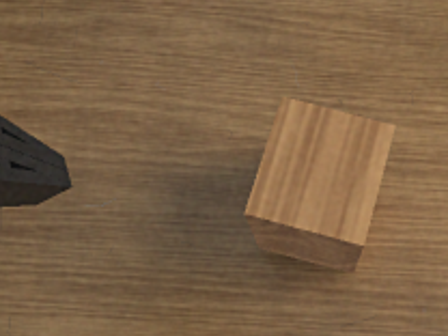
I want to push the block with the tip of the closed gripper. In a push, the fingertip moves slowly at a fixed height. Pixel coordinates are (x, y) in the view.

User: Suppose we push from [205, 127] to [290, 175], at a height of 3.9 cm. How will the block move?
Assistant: It slides along with almost no turn.
